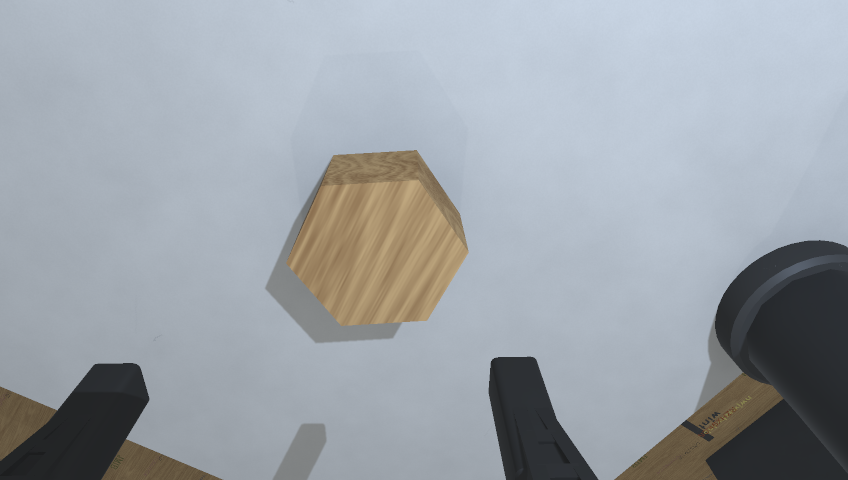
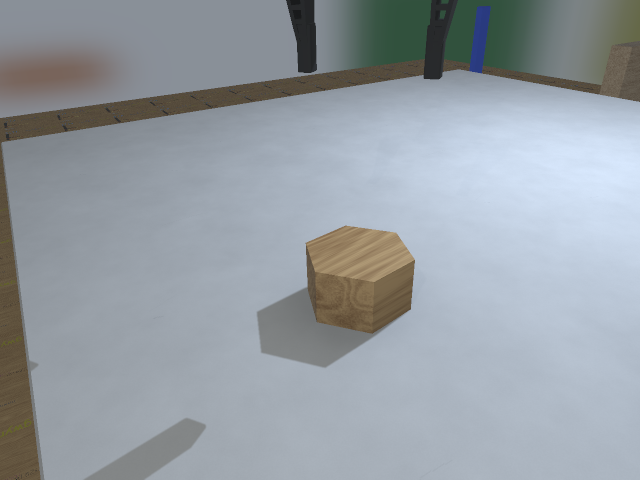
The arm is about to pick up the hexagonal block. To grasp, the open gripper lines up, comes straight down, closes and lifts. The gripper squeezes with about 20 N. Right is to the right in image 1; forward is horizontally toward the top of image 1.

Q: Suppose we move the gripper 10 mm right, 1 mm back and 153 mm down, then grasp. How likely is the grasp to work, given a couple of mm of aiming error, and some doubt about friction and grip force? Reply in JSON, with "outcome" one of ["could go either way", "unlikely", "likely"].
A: {"outcome": "could go either way"}
